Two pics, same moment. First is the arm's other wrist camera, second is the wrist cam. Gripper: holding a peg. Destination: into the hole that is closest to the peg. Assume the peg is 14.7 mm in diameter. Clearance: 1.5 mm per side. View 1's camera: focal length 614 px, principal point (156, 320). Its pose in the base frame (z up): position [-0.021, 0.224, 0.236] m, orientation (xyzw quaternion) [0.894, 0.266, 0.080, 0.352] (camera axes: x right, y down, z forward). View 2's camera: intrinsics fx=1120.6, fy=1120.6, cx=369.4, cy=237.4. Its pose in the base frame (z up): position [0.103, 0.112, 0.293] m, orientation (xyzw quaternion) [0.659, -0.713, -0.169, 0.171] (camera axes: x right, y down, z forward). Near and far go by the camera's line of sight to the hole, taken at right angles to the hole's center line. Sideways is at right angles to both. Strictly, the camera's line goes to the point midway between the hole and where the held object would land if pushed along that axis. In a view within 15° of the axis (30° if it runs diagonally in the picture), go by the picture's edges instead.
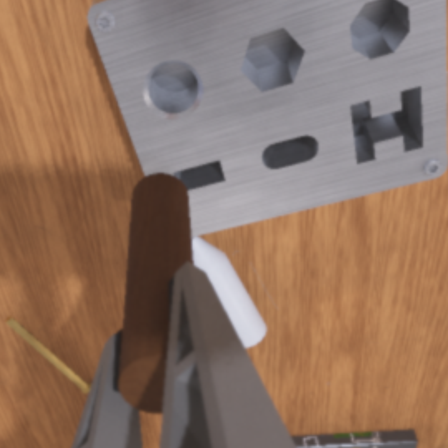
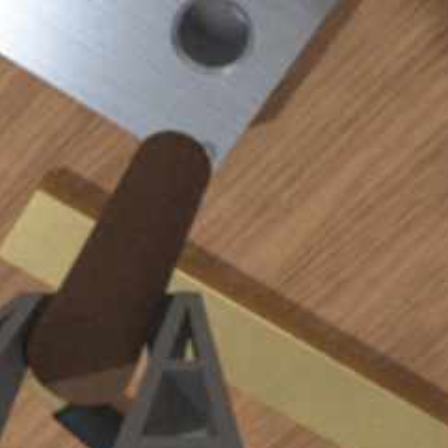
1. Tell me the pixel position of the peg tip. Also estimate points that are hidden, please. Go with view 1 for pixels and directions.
(160, 199)
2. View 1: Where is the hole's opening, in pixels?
(173, 91)
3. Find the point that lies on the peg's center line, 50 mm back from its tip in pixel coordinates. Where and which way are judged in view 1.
(160, 325)
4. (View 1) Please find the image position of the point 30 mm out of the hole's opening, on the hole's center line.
(170, 129)
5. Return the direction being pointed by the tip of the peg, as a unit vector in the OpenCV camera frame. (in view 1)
[0.00, -0.64, 0.77]
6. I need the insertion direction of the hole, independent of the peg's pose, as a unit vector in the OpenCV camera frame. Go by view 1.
[0.04, -0.67, 0.74]
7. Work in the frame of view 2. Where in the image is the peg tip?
(173, 166)
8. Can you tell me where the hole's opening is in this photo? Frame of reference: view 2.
(212, 36)
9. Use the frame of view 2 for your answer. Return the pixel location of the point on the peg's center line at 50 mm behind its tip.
(109, 300)
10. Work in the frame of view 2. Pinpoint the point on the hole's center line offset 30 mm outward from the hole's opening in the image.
(198, 77)
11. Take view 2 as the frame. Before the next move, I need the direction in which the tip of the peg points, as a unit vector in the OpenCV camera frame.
[0.03, -0.46, 0.89]
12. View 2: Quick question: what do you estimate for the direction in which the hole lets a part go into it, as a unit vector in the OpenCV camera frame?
[-0.02, -0.47, 0.88]
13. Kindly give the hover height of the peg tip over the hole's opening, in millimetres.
73.4 mm
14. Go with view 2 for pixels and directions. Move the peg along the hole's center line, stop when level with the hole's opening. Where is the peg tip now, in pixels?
(212, 44)
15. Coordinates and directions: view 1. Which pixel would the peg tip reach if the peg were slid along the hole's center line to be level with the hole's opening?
(168, 87)
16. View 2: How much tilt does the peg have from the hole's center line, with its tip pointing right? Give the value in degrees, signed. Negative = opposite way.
3
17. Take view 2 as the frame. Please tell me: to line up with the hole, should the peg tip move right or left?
left
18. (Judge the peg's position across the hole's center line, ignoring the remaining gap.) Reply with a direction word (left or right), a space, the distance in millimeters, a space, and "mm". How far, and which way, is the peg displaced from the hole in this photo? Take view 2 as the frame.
right 0.7 mm
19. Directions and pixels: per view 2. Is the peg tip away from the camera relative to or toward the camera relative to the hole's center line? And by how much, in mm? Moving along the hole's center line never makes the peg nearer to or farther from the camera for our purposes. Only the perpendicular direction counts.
away, 2.0 mm
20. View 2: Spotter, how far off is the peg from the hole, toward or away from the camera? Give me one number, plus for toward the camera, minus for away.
-2.0 mm
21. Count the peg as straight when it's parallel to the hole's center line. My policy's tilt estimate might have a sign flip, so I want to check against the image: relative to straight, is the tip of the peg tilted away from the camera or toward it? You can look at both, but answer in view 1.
The tip is tilted away from the camera.
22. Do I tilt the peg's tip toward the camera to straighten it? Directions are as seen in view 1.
Yes.
